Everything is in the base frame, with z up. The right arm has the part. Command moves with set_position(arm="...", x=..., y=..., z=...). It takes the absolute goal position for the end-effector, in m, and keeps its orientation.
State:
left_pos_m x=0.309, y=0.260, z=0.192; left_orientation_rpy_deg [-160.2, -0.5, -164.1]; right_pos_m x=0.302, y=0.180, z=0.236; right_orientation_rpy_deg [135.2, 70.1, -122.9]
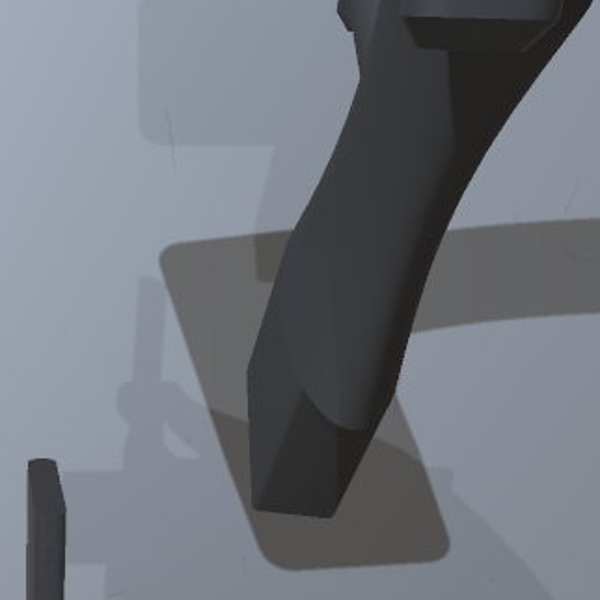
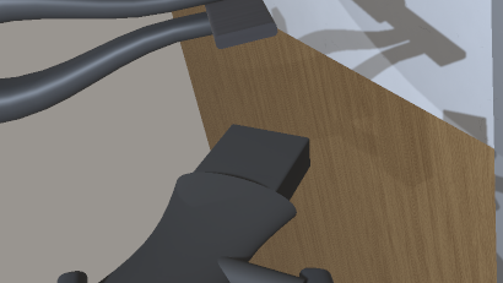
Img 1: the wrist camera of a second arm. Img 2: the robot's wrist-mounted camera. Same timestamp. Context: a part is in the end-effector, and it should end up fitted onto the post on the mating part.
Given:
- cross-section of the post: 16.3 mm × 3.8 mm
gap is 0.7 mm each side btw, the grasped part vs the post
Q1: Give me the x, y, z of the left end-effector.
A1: x=0.309, y=0.260, z=0.192

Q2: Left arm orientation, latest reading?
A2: [-160.2, -0.5, -164.1]

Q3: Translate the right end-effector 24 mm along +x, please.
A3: set_position(arm="right", x=0.326, y=0.180, z=0.236)
